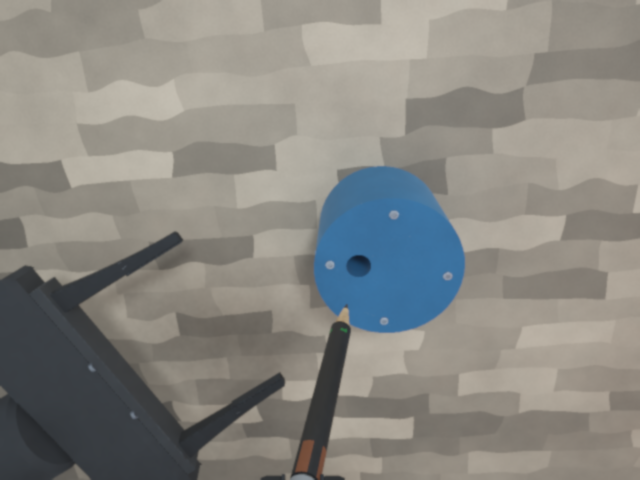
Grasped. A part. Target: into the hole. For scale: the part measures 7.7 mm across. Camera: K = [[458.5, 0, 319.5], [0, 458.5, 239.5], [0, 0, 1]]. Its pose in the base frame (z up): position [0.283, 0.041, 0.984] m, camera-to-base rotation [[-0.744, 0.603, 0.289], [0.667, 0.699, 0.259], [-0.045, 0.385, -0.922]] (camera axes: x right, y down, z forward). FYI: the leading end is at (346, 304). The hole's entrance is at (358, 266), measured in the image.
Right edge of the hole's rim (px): (371, 265)
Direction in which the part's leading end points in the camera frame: [0.18, -0.44, 0.88]
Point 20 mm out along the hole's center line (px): (360, 285)
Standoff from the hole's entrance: 40.1 mm
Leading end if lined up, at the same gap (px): (361, 309)
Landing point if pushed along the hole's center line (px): (346, 261)
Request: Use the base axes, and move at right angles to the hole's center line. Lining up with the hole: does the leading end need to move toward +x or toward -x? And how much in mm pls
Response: -x, 3.0 mm
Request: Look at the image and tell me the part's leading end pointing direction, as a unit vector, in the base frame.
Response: [-0.15, 0.04, -0.99]
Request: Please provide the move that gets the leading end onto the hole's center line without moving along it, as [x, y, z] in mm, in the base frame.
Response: [-3.0, 5.8, 0.0]
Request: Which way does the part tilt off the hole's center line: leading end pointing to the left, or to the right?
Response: Right
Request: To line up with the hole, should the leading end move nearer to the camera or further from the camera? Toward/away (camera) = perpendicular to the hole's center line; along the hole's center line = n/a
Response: Further
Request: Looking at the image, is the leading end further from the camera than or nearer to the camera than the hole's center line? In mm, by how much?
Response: Nearer, 2.7 mm
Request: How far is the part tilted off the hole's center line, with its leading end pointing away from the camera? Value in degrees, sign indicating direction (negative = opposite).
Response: -3
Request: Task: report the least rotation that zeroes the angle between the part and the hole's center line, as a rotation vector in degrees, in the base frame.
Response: [-3, -9, 0]
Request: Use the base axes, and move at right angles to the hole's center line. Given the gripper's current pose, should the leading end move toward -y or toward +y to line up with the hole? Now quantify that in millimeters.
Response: +y, 5.8 mm
